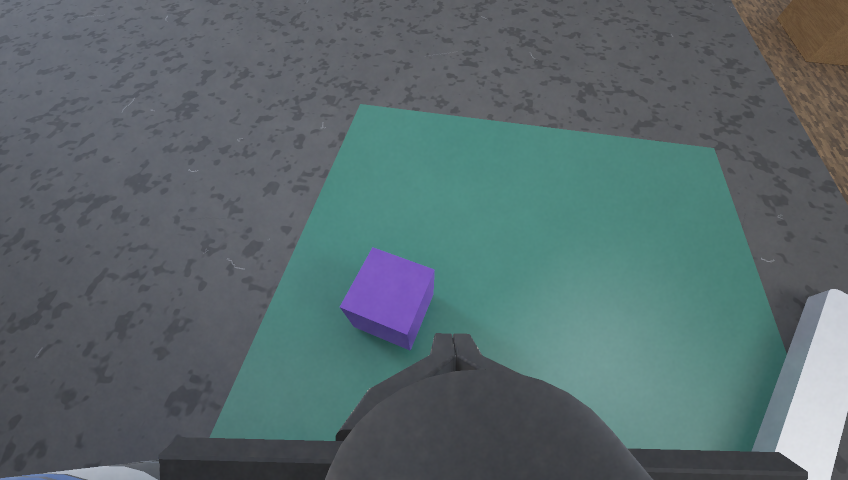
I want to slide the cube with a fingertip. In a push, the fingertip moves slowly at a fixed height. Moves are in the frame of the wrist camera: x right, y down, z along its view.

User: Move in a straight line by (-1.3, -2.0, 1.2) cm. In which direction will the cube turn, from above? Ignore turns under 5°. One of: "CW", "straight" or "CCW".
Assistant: CCW

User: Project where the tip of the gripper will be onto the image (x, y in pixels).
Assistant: (420, 295)

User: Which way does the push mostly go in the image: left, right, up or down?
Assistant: up

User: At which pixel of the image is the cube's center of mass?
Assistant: (391, 300)

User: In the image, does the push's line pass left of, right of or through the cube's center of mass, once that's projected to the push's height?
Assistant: Right of it
